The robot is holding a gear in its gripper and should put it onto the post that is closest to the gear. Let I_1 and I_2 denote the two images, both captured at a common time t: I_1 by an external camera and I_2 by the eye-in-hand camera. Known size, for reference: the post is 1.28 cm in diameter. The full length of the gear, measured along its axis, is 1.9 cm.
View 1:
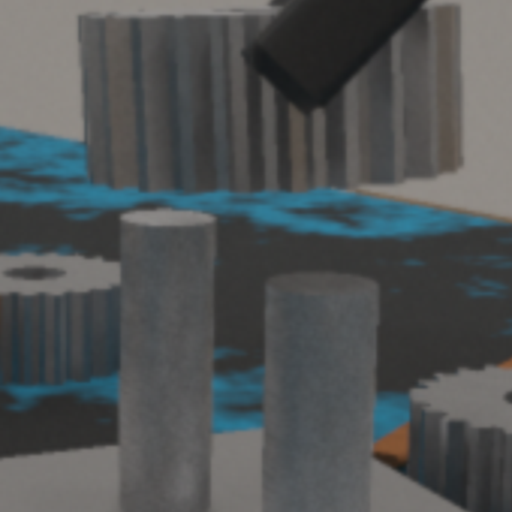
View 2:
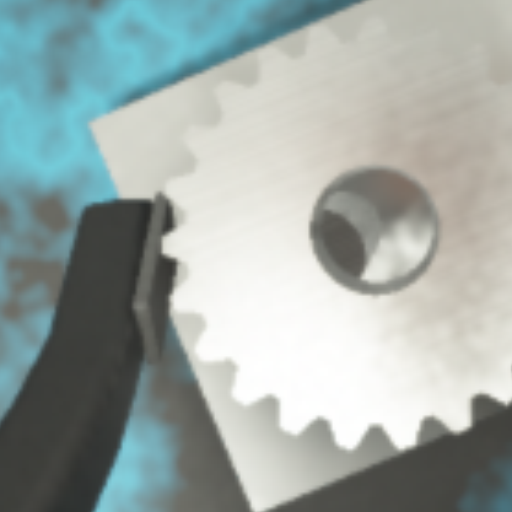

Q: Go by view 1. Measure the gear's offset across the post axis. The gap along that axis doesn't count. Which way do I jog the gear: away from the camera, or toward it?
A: toward

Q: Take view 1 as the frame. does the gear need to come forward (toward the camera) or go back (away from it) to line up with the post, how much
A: forward, 8.2 mm

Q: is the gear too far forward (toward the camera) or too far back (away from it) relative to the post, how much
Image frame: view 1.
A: too far back, 8.2 mm

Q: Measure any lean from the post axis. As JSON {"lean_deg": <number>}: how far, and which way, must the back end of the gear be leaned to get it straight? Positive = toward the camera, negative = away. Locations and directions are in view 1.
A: {"lean_deg": 2}

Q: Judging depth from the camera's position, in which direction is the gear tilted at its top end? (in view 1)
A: Away from the camera's position

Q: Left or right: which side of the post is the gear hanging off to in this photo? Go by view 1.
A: left

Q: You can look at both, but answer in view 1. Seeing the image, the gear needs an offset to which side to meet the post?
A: The right

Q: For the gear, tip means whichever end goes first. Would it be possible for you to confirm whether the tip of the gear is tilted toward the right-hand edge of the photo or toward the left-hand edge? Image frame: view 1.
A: It is tilted toward the right-hand edge.
